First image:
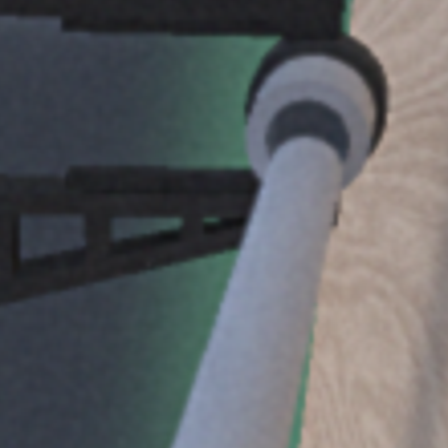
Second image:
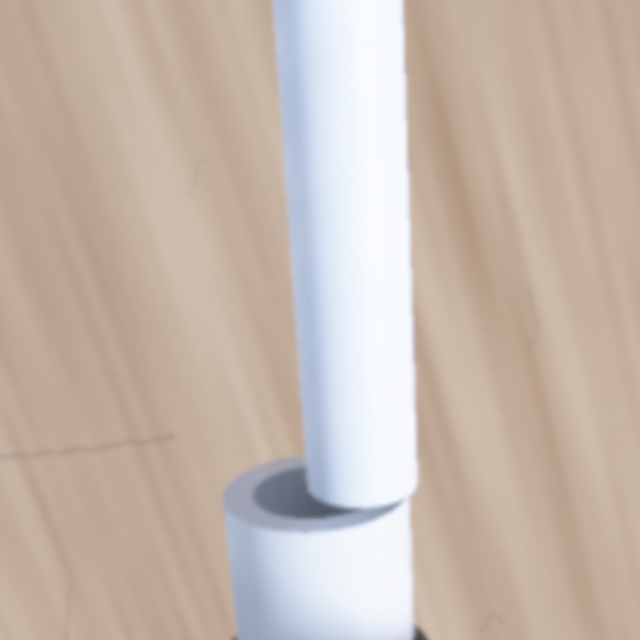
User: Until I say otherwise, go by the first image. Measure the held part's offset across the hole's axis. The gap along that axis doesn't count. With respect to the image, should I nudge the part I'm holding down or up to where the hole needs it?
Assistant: up

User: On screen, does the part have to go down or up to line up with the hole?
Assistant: Up

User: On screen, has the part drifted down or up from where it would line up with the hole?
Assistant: Down
